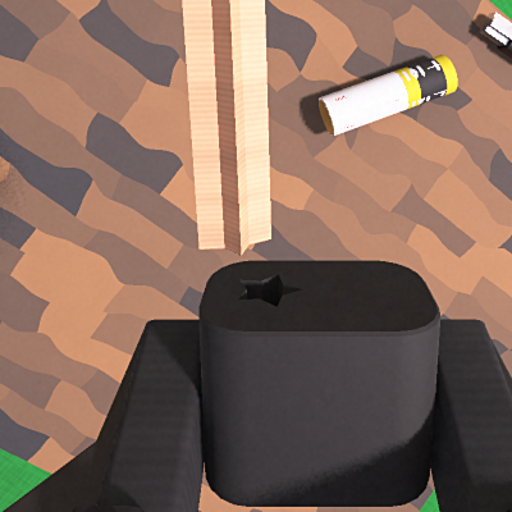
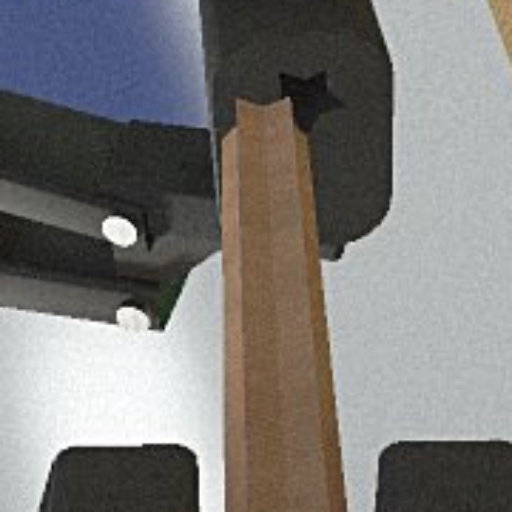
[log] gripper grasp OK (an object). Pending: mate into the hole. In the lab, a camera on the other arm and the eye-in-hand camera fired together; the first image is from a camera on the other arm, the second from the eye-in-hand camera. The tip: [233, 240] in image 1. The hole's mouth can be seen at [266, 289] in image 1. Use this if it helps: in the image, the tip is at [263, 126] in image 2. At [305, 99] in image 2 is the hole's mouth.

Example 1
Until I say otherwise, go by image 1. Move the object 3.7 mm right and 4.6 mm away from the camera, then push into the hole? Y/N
No. Tilt the object's back end 3° away from the camera, pivoting on its tip. Then make that move, and guide it straight in.
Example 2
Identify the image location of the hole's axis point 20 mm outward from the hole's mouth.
[265, 130]
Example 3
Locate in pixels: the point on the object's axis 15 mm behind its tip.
[227, 107]
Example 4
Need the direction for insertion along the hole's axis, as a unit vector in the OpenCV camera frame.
[0.00, 0.98, 0.22]
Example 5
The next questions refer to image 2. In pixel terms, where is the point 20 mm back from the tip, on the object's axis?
[272, 273]
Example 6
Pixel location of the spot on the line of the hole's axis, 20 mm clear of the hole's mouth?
[333, 231]
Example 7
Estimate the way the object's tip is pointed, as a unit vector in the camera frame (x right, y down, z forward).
[0.00, -0.54, 0.84]
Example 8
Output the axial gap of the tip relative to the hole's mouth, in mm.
8.5
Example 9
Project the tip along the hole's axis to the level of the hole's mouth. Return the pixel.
[255, 75]
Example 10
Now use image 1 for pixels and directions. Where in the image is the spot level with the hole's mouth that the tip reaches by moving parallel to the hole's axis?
[235, 309]
